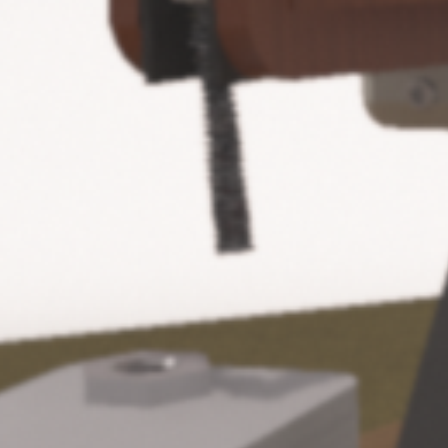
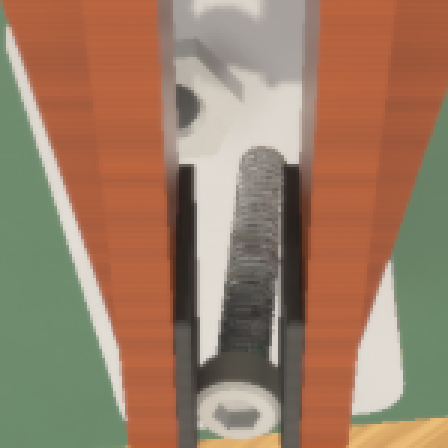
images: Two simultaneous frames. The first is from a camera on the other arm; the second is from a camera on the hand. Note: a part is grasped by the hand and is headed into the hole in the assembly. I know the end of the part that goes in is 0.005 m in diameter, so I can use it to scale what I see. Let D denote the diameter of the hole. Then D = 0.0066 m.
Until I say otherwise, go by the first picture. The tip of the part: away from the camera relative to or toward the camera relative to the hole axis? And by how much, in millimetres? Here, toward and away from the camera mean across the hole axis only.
toward, 2.6 mm
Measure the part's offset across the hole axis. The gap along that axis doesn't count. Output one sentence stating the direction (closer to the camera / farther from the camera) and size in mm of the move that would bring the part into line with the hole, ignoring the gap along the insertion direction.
Move it 2.6 mm farther from the camera.
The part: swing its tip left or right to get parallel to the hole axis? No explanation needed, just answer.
left
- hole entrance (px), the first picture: [145, 365]
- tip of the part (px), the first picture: [235, 252]
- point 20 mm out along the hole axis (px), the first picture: [139, 190]
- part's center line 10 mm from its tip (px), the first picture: [225, 164]
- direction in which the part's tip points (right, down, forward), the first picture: [0.09, 0.99, 0.07]
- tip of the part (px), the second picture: [263, 163]
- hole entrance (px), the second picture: [170, 111]
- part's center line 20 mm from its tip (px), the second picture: [248, 307]
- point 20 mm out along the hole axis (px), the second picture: [164, 241]
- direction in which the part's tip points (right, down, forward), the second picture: [0.08, -0.76, 0.64]
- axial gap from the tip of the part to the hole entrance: 12.9 mm
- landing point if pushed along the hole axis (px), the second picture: [262, 82]
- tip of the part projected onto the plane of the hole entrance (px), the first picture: [238, 365]
